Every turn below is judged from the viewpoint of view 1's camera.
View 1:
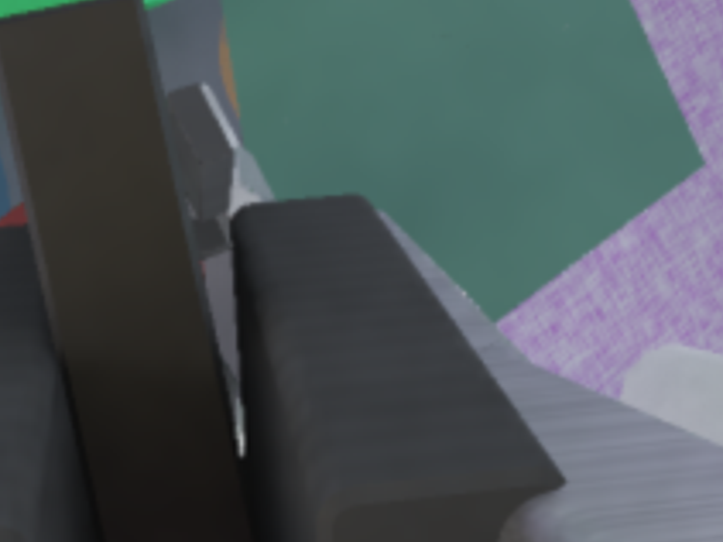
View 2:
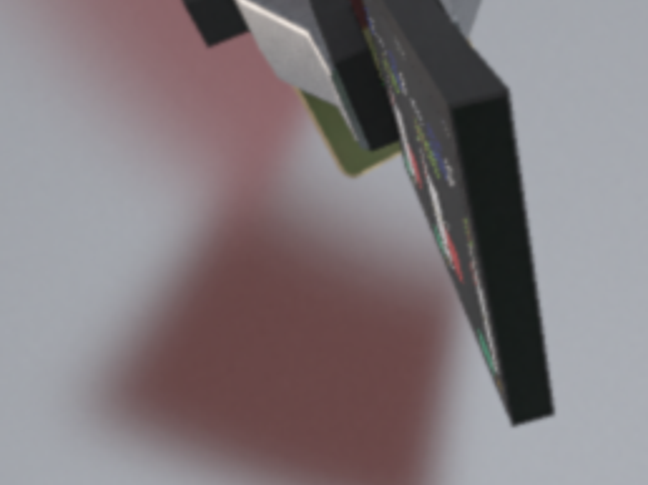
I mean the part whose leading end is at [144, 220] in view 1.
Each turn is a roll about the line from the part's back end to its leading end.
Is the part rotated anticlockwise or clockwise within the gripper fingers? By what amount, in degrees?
7° anticlockwise
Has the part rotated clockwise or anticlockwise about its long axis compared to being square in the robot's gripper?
anticlockwise
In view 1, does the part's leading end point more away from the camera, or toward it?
away
